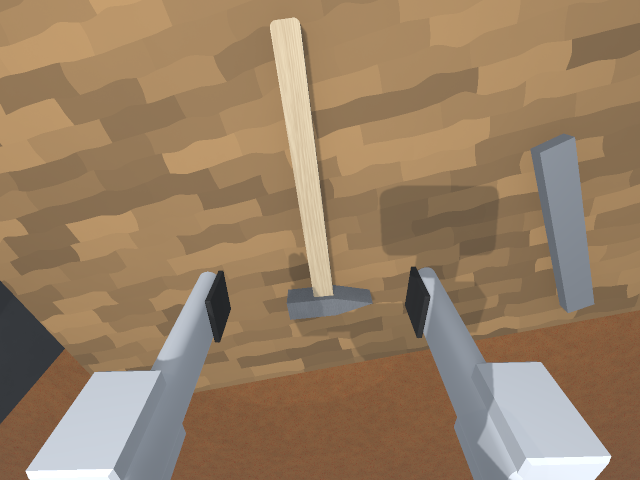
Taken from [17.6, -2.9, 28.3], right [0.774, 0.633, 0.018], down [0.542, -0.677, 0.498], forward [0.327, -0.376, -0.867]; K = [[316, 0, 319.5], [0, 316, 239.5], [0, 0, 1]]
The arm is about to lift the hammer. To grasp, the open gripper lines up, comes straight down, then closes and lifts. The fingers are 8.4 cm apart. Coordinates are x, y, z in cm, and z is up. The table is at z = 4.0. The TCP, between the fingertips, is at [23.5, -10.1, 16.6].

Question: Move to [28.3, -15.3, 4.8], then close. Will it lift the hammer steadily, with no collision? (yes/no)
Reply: yes

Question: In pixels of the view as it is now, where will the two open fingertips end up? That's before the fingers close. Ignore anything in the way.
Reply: [274, 268] and [367, 267]

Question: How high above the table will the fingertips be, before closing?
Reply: 0.8 cm

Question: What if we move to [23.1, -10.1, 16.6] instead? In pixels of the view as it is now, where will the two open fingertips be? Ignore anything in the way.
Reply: [219, 285] and [400, 281]

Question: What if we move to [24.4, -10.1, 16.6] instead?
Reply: [242, 298] and [419, 294]

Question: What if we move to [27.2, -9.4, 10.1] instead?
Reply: [302, 249] and [427, 246]

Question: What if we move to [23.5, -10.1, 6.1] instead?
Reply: [260, 201] and [371, 199]
